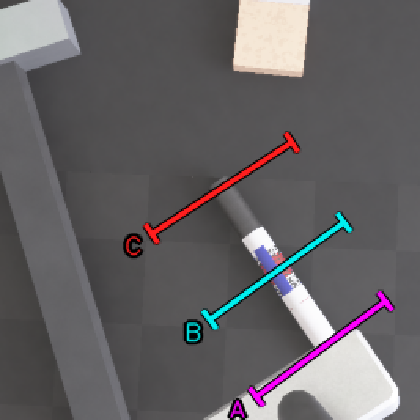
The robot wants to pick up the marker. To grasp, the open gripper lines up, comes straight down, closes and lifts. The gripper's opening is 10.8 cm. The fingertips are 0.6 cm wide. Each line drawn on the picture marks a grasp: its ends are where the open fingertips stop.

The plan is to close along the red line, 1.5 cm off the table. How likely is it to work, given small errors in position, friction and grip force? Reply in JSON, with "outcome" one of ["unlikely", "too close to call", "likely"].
{"outcome": "unlikely"}
